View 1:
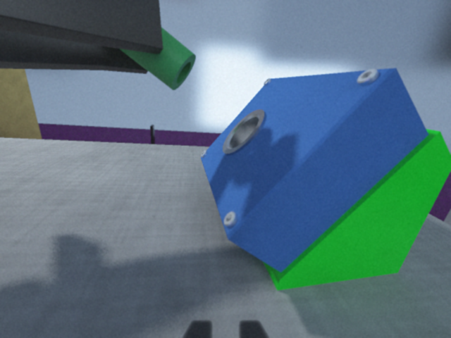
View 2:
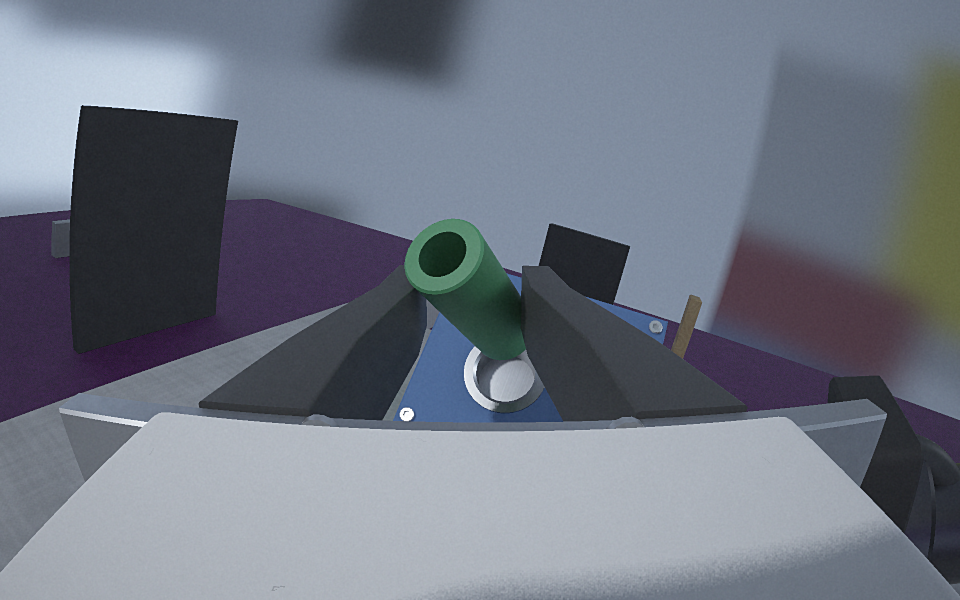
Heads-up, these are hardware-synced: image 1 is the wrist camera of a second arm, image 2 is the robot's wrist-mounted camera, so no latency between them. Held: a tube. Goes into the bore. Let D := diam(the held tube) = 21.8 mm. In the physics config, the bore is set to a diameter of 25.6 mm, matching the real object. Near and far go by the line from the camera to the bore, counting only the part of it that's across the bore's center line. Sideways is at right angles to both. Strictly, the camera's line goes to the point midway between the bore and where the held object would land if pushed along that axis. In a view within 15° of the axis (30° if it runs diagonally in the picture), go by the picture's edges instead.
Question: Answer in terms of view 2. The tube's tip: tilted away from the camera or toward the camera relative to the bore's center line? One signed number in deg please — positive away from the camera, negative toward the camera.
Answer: -2
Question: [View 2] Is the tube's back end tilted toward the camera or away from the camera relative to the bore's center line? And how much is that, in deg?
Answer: Away, 2 degrees
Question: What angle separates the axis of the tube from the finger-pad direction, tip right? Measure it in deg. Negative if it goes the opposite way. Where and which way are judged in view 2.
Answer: 20
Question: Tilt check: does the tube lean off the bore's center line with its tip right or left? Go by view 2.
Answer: Right
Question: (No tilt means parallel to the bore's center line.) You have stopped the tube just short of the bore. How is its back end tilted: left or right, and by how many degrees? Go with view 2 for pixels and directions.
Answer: Left, 15°
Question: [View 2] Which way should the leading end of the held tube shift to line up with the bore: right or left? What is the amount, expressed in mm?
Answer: Left, 1.1 mm
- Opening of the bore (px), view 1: [242, 131]
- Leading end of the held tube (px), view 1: [183, 72]
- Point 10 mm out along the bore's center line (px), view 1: [231, 120]
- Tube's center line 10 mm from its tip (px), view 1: [168, 60]
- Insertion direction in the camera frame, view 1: [0.71, 0.57, 0.41]
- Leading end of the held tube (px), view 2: [504, 329]
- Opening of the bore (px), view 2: [505, 371]
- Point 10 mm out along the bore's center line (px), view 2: [504, 364]
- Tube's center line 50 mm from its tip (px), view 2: [446, 259]
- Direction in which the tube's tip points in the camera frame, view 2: [0.33, 0.41, 0.85]
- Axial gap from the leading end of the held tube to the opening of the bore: 47.3 mm
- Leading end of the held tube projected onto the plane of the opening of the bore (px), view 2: [508, 370]
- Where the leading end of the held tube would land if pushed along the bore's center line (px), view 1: [243, 130]
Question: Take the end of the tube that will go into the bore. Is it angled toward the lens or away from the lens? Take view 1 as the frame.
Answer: Toward the lens
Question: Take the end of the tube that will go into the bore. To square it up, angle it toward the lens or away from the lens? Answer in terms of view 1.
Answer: Away from the lens
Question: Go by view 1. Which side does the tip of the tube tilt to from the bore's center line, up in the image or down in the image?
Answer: Up
